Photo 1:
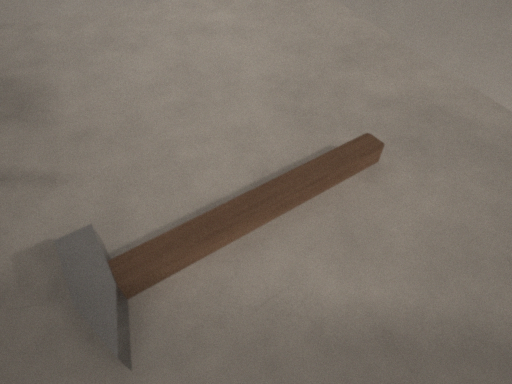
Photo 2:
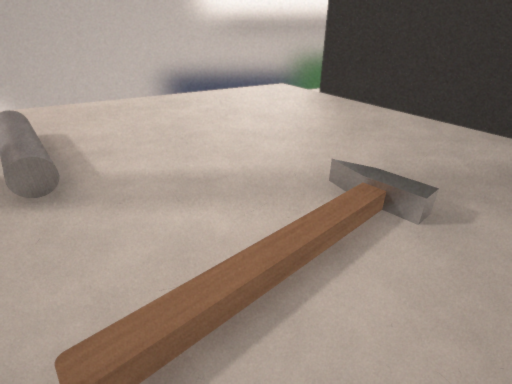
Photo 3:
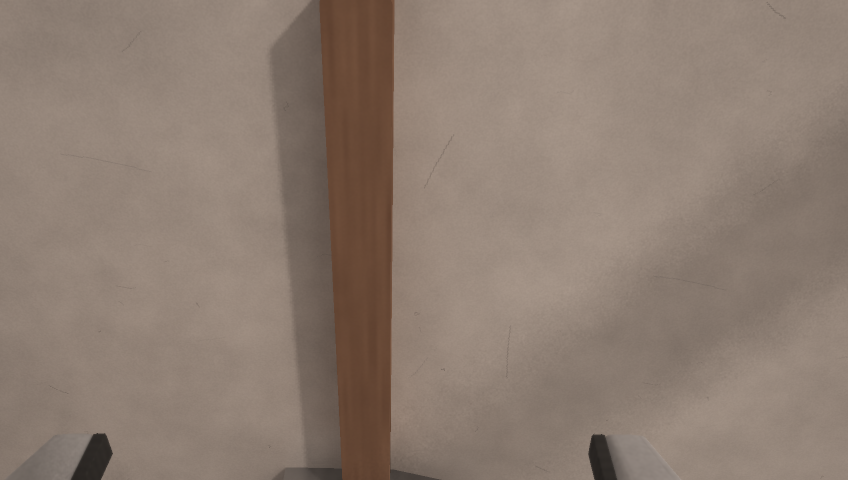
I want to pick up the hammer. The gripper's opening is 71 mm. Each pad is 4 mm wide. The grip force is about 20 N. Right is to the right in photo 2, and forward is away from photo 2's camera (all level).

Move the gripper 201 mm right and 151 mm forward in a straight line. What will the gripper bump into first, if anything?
Nothing
